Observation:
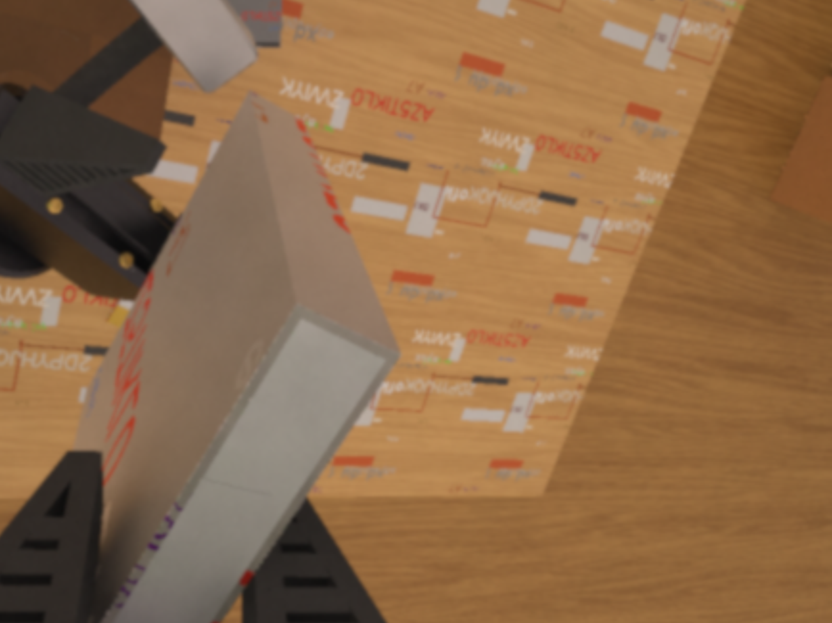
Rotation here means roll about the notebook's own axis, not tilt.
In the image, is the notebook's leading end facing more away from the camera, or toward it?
away
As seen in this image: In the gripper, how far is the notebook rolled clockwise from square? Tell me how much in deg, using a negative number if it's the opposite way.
24
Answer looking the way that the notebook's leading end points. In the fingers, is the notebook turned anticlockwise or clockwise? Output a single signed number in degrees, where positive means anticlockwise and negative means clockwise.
-24
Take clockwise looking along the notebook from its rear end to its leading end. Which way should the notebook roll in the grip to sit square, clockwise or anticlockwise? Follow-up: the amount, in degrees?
24° anticlockwise
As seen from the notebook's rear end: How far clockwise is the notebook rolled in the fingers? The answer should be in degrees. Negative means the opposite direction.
24
